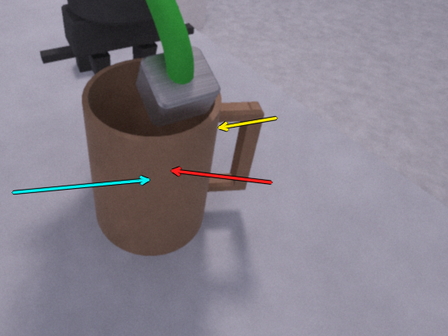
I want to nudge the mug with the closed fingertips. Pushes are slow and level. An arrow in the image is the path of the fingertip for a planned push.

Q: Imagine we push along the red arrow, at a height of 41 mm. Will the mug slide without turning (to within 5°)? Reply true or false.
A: true
